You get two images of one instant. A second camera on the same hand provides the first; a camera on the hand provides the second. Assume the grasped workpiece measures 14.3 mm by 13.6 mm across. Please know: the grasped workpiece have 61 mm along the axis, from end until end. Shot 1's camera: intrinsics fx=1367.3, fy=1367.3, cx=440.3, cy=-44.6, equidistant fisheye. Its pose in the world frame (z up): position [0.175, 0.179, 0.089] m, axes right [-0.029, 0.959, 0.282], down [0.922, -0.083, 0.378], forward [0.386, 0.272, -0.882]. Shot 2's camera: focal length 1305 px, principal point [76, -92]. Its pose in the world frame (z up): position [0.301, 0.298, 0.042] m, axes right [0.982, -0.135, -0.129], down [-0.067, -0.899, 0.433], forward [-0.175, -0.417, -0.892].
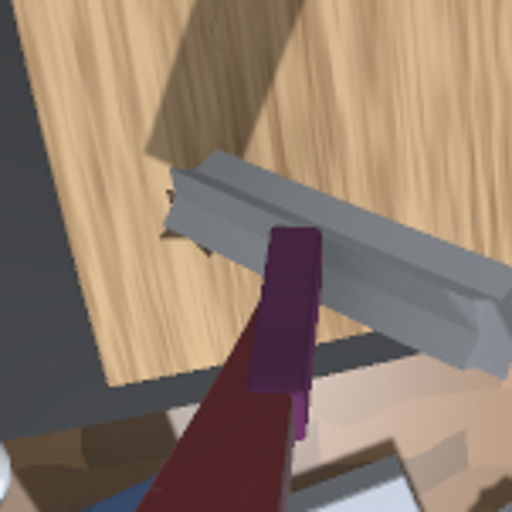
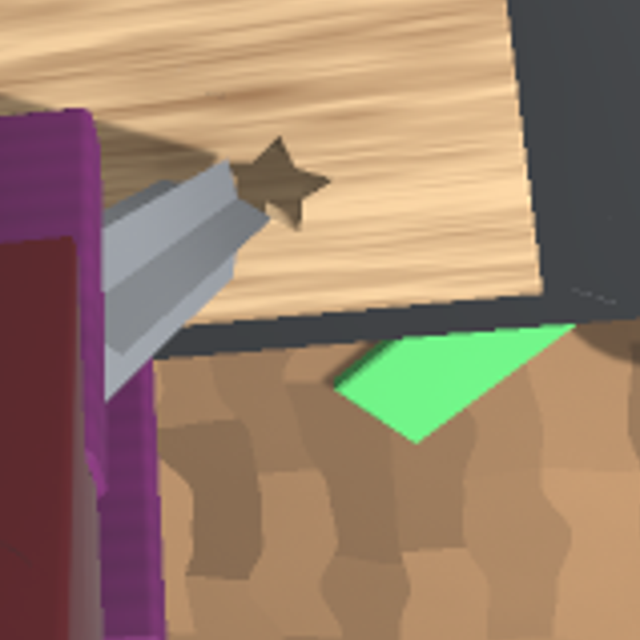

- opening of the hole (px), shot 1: [202, 217]
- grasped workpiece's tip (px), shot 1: [198, 194]
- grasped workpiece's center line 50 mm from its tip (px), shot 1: [435, 300]
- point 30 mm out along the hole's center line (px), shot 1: [232, 334]
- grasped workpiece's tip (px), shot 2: [211, 217]
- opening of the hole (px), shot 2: [270, 187]
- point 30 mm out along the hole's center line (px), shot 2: [271, 368]
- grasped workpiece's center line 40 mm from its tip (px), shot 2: [111, 289]
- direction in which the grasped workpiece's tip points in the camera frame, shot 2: [0.33, 0.06, 0.94]
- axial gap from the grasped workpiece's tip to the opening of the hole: 4.5 mm
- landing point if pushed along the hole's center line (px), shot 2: [212, 194]
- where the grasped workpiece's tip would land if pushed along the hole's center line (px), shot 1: [194, 179]
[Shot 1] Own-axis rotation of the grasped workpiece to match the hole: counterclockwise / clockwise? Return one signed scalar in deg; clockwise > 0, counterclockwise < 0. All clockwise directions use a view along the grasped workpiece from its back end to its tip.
-5
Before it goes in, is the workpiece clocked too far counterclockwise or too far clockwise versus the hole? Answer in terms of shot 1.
clockwise
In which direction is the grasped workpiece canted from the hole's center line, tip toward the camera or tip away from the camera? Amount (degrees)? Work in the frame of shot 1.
away, 5 deg
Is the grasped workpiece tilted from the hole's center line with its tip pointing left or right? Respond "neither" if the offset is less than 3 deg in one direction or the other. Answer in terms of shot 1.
left
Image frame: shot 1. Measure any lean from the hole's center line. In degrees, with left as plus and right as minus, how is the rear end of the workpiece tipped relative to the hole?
-30°
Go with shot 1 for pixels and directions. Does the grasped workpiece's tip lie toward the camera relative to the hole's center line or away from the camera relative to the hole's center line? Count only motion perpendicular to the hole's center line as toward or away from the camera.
toward
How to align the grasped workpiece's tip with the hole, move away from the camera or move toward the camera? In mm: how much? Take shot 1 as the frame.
away, 7.2 mm
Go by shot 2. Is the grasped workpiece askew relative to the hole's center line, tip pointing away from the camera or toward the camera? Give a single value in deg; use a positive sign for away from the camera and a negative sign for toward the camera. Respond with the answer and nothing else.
29
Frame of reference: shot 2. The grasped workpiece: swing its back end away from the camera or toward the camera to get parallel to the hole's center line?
away
